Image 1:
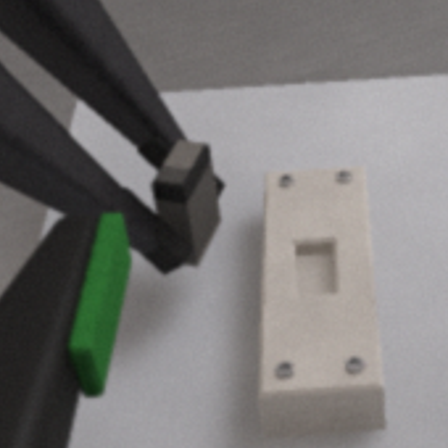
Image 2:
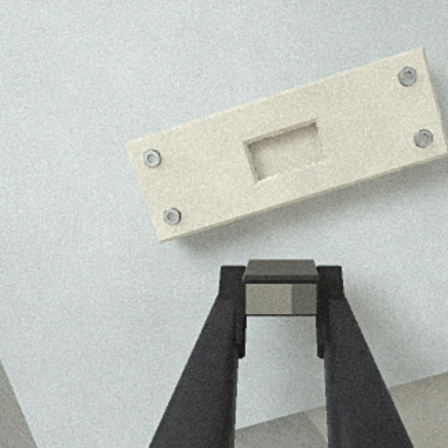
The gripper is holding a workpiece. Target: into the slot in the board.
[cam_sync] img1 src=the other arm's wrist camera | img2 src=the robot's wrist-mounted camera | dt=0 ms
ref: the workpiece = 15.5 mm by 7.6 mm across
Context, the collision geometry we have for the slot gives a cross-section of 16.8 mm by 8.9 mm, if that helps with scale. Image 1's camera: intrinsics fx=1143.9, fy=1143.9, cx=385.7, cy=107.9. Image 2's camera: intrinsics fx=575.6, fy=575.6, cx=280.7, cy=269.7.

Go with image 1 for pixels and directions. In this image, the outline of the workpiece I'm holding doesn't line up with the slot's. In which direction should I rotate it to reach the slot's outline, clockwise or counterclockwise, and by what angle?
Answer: Counterclockwise, 17°.
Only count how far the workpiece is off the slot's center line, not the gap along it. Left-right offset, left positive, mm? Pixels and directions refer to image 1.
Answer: 26 mm
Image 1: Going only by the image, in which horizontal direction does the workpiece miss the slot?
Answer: Leftward
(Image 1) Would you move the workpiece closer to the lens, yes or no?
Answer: Yes
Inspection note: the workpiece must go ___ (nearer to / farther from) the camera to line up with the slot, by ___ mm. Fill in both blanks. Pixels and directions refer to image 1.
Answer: Nearer to, 13 mm
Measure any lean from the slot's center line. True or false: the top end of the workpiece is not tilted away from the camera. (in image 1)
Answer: True
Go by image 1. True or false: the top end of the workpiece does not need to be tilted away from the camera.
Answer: False
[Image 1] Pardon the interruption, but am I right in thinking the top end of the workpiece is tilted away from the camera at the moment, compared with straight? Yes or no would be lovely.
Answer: No
